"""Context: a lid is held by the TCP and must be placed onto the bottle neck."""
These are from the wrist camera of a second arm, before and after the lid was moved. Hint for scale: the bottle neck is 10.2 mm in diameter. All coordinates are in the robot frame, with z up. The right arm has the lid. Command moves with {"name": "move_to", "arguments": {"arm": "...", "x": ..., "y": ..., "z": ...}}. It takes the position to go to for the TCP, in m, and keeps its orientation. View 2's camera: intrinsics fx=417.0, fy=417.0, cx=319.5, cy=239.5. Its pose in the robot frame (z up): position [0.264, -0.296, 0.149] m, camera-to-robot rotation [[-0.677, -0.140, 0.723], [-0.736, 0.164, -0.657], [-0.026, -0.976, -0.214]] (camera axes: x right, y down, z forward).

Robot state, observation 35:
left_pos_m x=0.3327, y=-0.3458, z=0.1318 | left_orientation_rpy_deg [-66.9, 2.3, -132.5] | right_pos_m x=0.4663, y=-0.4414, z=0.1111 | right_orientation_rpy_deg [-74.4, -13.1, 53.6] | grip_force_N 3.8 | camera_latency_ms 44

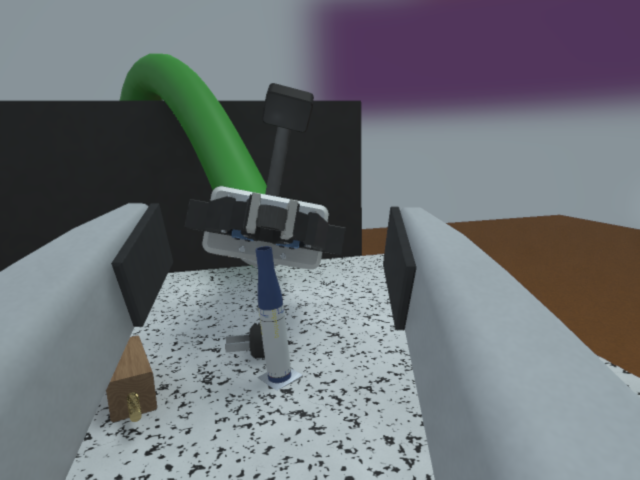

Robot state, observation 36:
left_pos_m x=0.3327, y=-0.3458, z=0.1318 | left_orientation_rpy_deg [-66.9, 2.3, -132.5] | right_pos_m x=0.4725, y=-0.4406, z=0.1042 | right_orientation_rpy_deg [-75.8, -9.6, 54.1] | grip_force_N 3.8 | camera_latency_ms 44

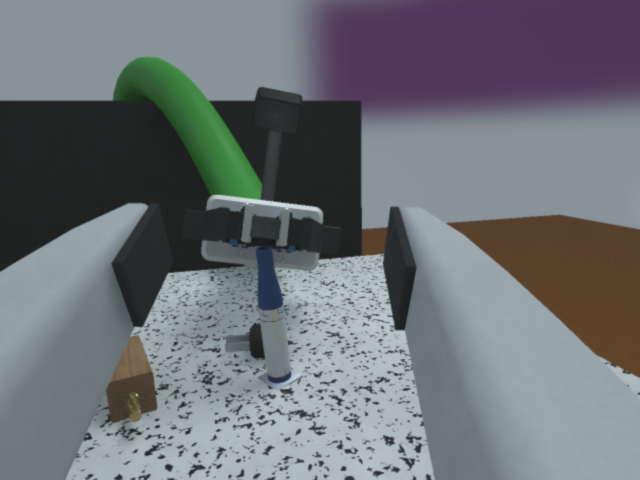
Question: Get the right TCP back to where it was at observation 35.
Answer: {"name": "move_to", "arguments": {"arm": "right", "x": 0.4663, "y": -0.4414, "z": 0.1111}}
